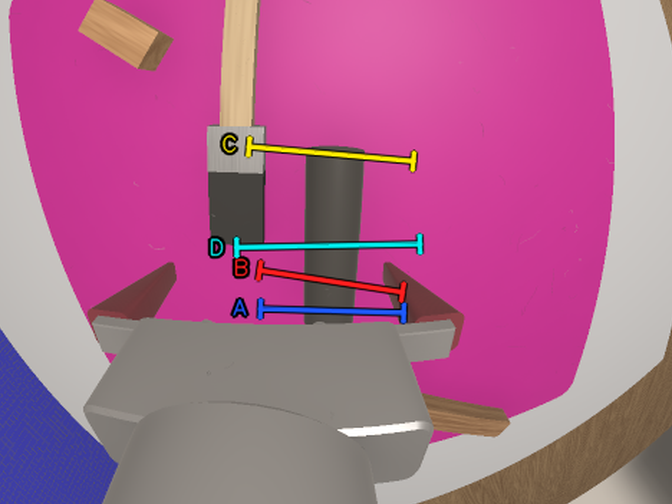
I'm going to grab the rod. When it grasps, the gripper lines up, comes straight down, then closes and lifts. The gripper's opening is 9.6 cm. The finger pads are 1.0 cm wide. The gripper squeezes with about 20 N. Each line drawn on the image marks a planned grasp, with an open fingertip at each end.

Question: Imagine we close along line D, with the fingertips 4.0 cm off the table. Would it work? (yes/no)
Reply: no
